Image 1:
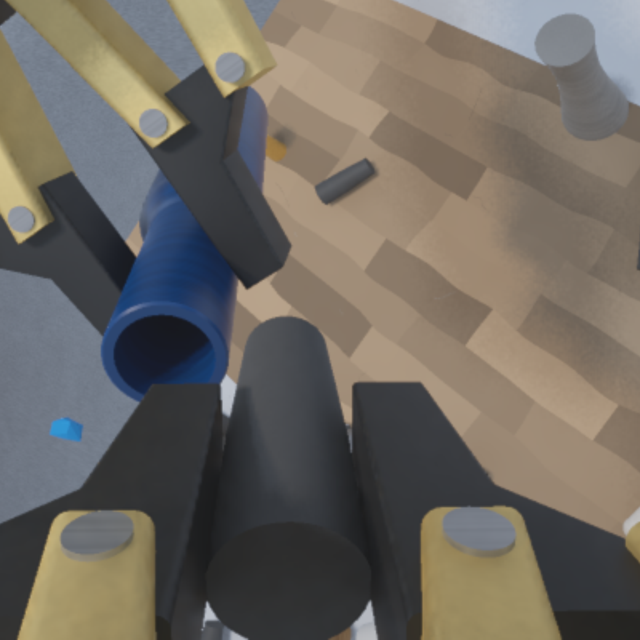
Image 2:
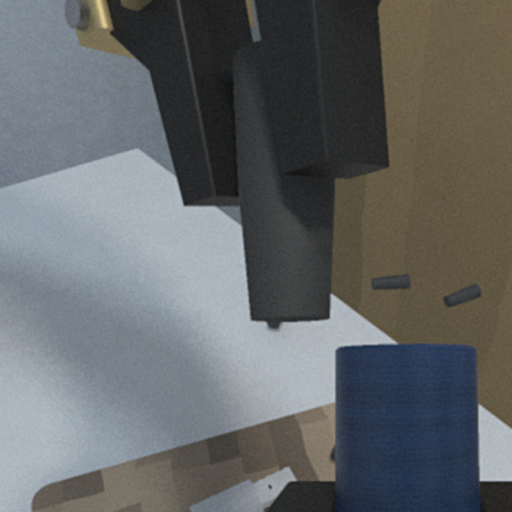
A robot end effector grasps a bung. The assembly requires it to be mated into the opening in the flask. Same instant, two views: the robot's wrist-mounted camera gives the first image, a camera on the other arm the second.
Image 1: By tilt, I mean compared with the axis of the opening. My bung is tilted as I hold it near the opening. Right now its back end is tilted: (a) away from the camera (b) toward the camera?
b
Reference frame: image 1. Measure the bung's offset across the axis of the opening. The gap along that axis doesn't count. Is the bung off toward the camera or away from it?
toward
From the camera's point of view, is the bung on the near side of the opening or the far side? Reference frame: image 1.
The near side.
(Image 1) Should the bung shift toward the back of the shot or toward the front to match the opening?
Toward the back
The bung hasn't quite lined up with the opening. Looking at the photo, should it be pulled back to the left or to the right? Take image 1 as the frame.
It should be pulled back to the left.
